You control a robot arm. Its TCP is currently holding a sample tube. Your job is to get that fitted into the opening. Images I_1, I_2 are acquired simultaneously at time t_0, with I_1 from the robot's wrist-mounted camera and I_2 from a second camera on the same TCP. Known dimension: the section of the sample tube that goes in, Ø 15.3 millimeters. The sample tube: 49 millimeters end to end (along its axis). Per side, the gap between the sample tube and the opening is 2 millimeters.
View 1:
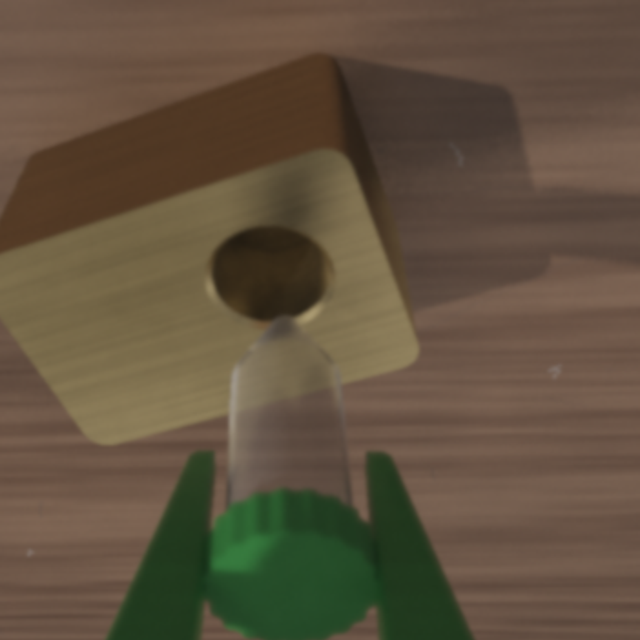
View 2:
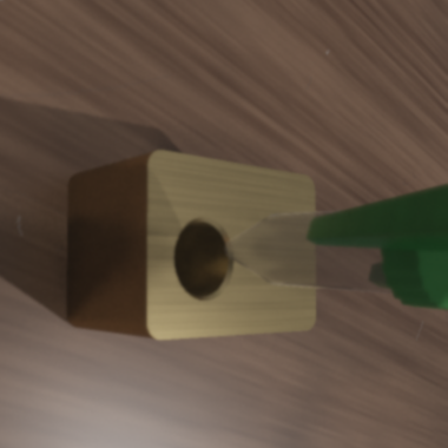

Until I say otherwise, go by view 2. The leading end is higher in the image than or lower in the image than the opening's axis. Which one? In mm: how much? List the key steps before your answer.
Leading end at (230, 248), opening at (204, 258)
Gap along the axis ≈ 10.1 mm
Pushed straight in, it lands at (199, 250)
Its miss has a component of 8.7 px up in the image
Scale that way ≈ 3.98 px/mm
Offset = 8.7 / 3.98 = 2.2 mm
Answer: higher, 2.2 mm
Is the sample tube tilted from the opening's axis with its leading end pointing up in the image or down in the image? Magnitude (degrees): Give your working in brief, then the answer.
Leading end at (230, 248)
30 mm back along its center line: (346, 250)
If it were straight, that would be at (350, 242)
The difference has a component of 7.5 px down in the image
At about 5.23 px/mm, that's 7.5 / 5.23 = 1.4 mm
Its back end leans asin(1.4 / 30) = 3° that way, so its leading end points up in the image
Answer: up, 3 degrees
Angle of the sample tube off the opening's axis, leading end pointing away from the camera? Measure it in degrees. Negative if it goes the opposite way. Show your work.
If it were straight, the sample tube would be seen about 48° from end-on
It's seen about 45° from end-on
Its back end leans 48 - 45 = 3° closer to the camera, so its leading end points farther from the camera
Answer: 3
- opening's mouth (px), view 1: (270, 279)
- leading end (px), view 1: (285, 325)
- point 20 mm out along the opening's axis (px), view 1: (267, 362)
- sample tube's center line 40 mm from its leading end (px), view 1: (289, 529)
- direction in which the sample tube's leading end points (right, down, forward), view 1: [0.00, -0.55, 0.83]
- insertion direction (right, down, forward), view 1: [0.01, -0.60, 0.80]
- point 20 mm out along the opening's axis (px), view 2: (270, 256)
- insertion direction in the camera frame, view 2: [-0.54, 0.03, 0.84]
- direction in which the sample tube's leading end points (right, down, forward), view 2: [-0.51, -0.02, 0.86]
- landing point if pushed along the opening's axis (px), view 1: (285, 286)
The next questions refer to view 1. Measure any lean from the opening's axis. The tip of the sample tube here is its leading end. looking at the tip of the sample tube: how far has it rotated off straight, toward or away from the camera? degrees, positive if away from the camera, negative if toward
+4°
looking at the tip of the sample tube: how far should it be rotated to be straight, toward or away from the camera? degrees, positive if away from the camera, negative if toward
-4°
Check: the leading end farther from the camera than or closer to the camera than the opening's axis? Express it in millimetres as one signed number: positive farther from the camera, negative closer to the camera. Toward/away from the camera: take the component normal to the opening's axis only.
1.3
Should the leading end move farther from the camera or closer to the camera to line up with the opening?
closer
